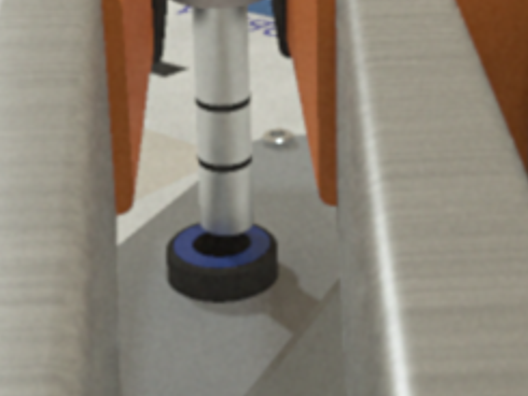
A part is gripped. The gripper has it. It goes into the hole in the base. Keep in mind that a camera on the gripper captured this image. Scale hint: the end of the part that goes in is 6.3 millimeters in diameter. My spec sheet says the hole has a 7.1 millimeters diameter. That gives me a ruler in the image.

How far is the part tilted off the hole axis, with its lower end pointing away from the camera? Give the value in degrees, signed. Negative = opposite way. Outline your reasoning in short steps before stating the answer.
Lower end at [227, 227]
20 mm back along its center line: [221, 72]
If it were straight, that would be at [221, 68]
The difference has a component of 4.2 px nearer to the camera
At about 2.9 px/mm, that's 4.2 / 2.9 = 1.4 mm
Its tail end leans asin(1.4 / 20) = 4° that way, so its lower end points further from the camera
=> 4
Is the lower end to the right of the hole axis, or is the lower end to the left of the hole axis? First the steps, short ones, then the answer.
Lower end at [227, 227], hole at [221, 243]
Gap along the axis ≈ 1.3 mm
Pushed straight in, it lands at [228, 237]
Its miss has a component of 6.5 px to the right
Scale that way ≈ 8.42 px/mm
Offset = 6.5 / 8.42 = 0.8 mm
=> Right
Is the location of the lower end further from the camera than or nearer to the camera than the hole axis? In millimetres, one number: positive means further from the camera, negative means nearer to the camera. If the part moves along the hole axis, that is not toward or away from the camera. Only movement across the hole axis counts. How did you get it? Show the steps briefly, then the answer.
Lower end at [227, 227], hole at [221, 243]
Gap along the axis ≈ 1.3 mm
Pushed straight in, it lands at [228, 237]
Its miss has a component of 5.8 px further from the camera
Scale that way ≈ 4.05 px/mm
Offset = 5.8 / 4.05 = 1.4 mm
=> 1.4
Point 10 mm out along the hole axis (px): [218, 164]
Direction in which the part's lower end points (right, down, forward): [0.03, 0.96, 0.29]
